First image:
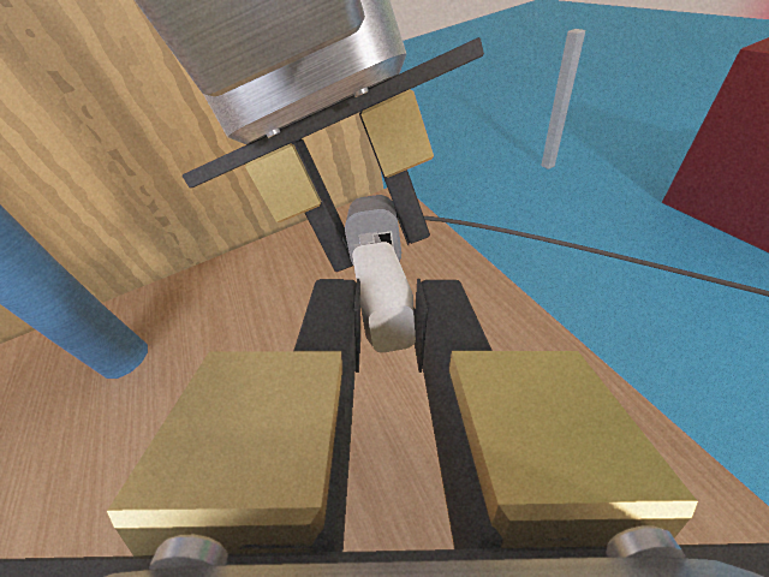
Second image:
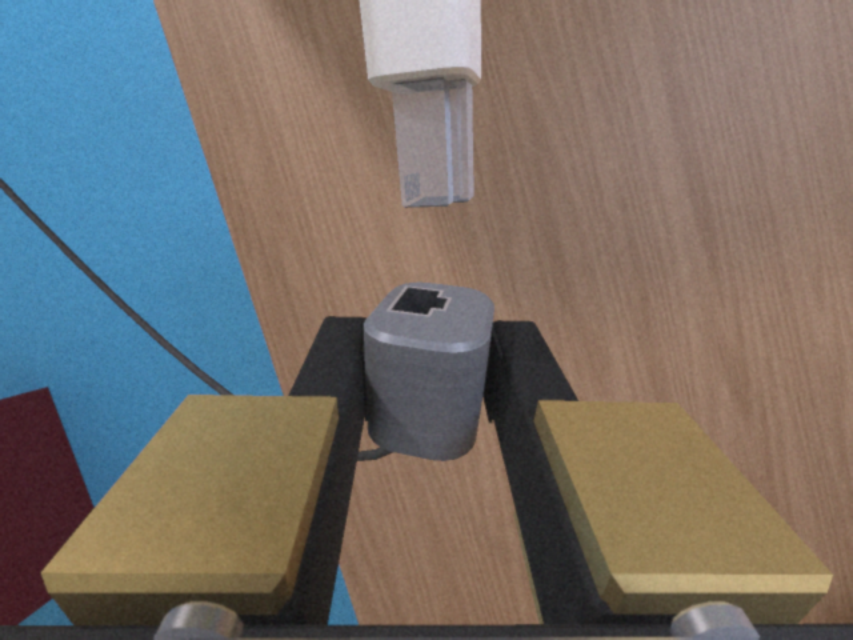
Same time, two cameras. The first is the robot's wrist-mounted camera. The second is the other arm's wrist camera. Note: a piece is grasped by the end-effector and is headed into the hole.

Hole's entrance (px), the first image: (383, 247)
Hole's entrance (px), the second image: (416, 300)
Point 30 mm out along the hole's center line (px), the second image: (422, 129)
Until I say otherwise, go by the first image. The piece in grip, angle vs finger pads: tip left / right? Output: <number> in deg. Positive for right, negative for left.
-7
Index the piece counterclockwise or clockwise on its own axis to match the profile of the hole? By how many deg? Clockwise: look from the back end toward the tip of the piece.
Counterclockwise, 1°
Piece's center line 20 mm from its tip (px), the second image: (425, 40)
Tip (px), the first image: (370, 248)
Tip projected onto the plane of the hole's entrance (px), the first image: (370, 228)
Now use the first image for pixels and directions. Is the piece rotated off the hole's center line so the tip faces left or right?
Left
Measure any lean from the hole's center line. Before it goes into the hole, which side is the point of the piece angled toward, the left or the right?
It's angled toward the left.
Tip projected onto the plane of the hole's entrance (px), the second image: (428, 322)
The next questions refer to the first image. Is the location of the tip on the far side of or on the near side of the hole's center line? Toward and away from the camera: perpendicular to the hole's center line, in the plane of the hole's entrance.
Near side
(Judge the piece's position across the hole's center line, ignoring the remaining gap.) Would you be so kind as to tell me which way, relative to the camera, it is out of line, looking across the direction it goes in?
Toward the camera
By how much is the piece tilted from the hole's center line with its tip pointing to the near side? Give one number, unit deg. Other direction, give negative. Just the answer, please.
0
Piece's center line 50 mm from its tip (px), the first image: (392, 328)
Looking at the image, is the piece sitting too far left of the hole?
Yes
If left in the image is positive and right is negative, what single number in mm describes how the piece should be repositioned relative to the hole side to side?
-5.4 mm
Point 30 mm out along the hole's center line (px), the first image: (386, 280)
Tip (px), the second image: (434, 201)
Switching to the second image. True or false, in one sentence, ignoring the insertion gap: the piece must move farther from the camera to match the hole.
True, it must move farther from the camera.
